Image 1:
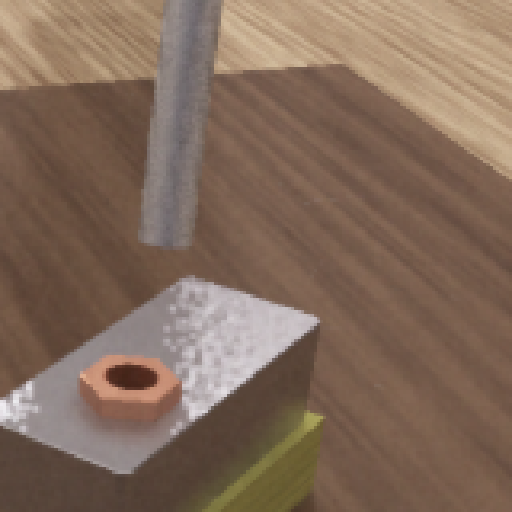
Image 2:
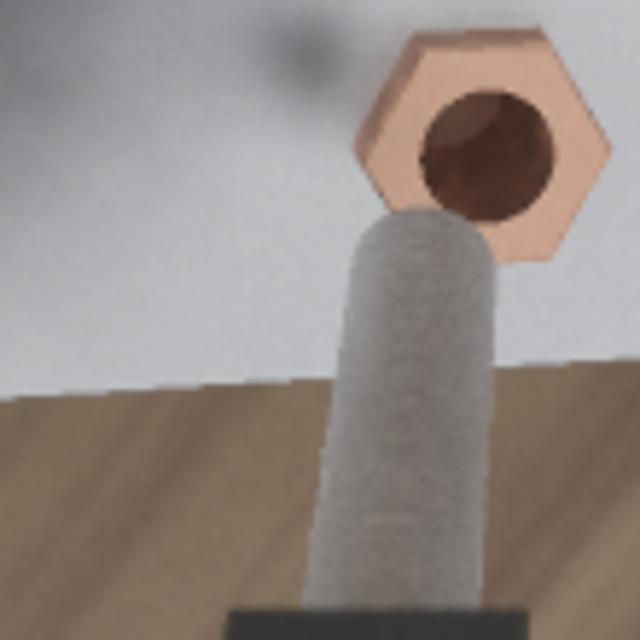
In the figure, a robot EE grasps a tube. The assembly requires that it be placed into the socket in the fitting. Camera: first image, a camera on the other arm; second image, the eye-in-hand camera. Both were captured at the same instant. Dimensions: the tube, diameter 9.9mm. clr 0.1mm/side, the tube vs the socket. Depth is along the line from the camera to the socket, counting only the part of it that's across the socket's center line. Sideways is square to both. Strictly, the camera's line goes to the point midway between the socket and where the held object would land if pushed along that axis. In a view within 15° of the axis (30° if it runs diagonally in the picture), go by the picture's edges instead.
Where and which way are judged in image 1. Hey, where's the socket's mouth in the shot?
(131, 377)

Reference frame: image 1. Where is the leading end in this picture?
(164, 241)

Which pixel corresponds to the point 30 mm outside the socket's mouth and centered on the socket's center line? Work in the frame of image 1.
(146, 227)

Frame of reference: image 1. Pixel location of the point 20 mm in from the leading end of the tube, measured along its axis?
(178, 129)

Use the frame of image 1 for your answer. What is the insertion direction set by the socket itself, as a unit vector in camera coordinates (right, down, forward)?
[-0.02, 0.84, 0.55]

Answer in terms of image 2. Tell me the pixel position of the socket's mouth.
(487, 157)

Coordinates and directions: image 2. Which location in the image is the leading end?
(424, 275)

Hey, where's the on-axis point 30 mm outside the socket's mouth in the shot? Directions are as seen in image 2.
(566, 287)

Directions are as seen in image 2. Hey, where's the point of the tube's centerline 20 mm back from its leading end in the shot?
(411, 406)

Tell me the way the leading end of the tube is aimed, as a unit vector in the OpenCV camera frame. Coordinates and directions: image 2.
[0.00, -0.56, 0.83]

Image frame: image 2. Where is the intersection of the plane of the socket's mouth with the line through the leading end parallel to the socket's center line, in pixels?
(372, 172)

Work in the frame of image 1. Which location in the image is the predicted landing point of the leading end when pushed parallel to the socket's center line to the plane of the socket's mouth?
(152, 358)

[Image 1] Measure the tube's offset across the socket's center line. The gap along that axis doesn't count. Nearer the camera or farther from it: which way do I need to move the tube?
Nearer the camera.

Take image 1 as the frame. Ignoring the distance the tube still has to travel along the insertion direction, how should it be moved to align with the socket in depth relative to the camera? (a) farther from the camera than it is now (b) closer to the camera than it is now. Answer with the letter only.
b

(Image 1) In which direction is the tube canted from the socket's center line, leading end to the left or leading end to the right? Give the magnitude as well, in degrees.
1 degree left

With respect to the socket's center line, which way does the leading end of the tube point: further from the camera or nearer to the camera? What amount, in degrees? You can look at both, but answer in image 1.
12 degrees nearer

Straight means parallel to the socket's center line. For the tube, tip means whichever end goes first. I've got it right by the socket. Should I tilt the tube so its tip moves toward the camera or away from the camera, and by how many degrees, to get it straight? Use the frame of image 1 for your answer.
Tip away from the camera, 12°

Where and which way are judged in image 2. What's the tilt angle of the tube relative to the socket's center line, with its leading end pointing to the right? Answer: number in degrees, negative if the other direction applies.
13

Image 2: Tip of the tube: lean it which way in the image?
Left
